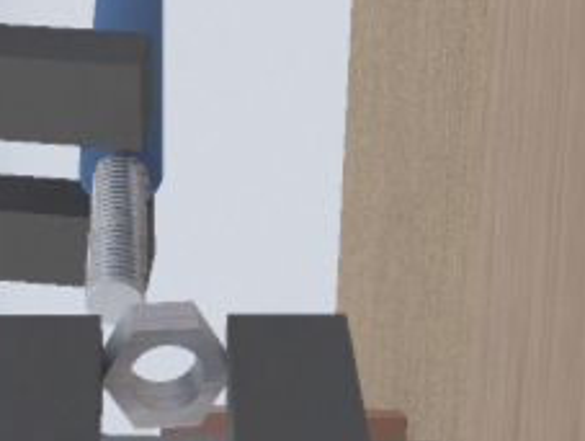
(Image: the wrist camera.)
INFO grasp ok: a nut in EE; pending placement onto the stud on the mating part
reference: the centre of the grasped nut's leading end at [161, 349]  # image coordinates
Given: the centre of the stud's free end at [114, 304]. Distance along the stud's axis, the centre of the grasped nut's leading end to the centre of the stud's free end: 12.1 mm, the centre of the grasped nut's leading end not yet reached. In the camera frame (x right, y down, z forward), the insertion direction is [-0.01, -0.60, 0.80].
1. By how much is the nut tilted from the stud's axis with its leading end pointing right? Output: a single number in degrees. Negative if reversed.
-4.6
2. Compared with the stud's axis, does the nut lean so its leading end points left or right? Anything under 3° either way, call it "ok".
Left
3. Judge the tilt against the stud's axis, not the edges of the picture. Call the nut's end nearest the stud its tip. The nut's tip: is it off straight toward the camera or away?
Away, by 13.3°.
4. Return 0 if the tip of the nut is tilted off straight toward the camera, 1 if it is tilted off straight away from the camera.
1
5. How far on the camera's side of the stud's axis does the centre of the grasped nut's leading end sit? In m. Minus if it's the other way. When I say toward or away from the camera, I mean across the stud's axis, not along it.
0.0035
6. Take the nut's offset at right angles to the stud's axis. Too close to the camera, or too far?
Too close.
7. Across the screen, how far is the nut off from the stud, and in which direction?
5.9 mm to the right
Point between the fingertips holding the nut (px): [164, 343]
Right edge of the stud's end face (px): [144, 304]
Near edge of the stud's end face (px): [115, 280]
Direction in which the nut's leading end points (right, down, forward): [-0.10, -0.40, 0.91]
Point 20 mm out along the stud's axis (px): [109, 418]
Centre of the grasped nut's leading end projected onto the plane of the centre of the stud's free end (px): [161, 283]
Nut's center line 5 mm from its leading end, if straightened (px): [161, 379]
